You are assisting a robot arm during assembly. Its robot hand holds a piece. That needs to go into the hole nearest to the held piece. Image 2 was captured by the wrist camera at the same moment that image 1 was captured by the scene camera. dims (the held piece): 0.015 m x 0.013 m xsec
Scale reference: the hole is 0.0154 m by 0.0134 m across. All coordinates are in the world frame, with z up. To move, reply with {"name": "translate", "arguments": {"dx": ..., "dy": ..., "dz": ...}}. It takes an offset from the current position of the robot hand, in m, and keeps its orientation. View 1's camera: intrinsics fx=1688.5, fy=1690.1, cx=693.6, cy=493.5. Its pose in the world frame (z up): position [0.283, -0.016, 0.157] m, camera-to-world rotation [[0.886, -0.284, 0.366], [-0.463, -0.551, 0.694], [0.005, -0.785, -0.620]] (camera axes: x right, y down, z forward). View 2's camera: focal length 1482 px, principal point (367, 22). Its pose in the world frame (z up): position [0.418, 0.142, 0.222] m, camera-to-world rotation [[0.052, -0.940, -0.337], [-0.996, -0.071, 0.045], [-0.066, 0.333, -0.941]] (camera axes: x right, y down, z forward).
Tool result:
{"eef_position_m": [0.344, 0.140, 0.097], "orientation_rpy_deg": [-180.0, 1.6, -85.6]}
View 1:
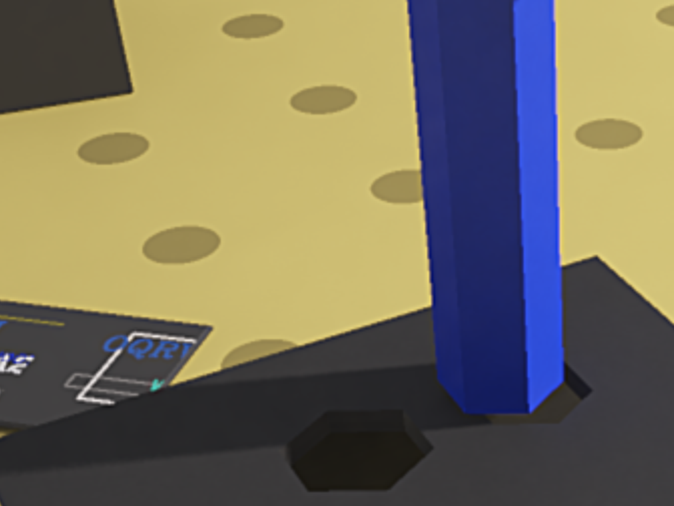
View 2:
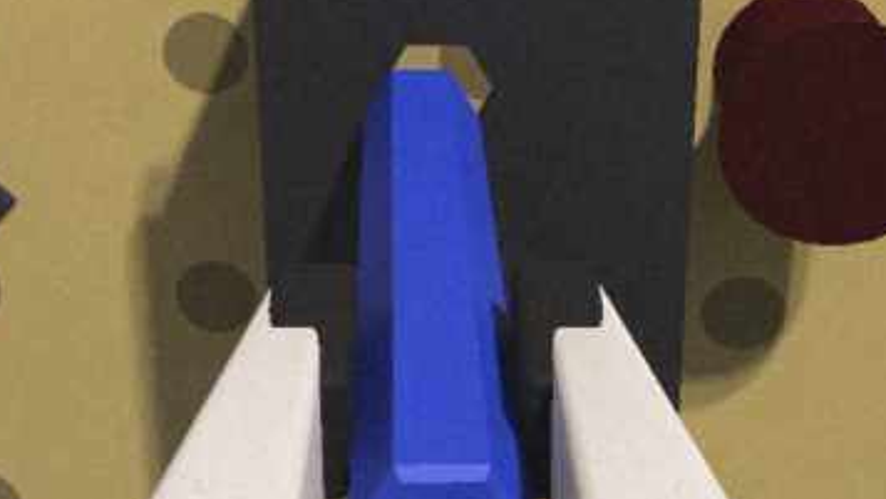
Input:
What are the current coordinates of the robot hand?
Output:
[0.344, 0.140, 0.097]
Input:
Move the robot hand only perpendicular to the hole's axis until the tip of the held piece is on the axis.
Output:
{"name": "translate", "arguments": {"dx": 0.003, "dy": -0.002, "dz": 0.000}}
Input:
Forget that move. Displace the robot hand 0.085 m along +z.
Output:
{"name": "translate", "arguments": {"dx": 0.000, "dy": 0.000, "dz": 0.085}}
